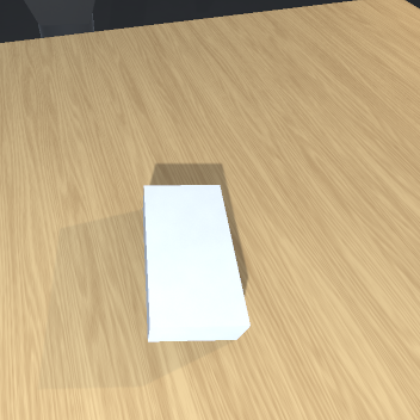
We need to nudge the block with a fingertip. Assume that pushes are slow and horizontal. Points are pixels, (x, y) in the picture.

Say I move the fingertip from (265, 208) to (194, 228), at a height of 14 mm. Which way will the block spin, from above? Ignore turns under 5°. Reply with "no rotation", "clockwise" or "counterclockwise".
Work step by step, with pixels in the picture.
In the picture, it goes mostly left.
The center of mass is at (186, 256).
The push's line passes above the center of mass.
Pushing left, above the center of mass, turns it counterclockwise.
Answer: counterclockwise
